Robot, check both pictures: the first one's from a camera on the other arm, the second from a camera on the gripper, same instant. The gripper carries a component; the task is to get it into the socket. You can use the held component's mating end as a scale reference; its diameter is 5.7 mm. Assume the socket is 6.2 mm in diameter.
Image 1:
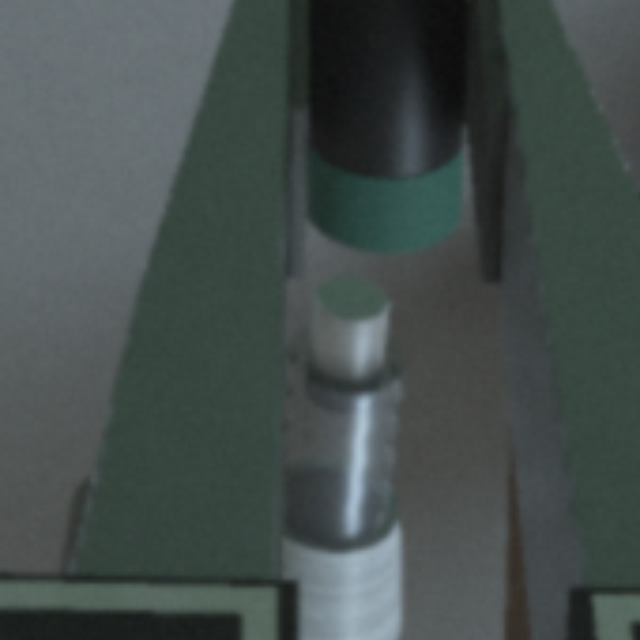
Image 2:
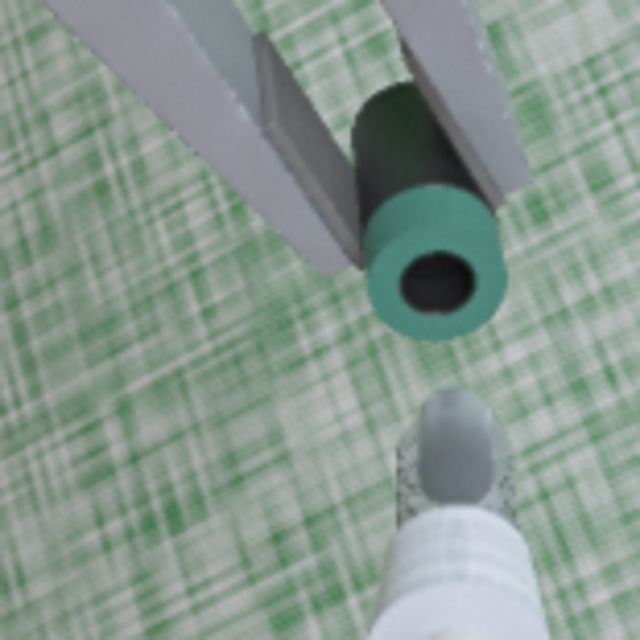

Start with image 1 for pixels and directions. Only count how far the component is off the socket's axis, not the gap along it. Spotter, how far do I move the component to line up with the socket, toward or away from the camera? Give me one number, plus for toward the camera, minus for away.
+4.5 mm
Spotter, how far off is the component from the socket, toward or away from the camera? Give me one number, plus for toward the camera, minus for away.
-4.5 mm
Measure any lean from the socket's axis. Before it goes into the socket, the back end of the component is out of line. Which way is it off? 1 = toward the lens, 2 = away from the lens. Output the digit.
1
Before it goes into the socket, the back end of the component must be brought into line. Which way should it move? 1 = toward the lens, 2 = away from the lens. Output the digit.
2
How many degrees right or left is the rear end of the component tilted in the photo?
4° left.
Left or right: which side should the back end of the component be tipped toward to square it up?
Right
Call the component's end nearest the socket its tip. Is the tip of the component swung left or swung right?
It's swung right.
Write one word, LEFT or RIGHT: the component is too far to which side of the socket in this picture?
LEFT
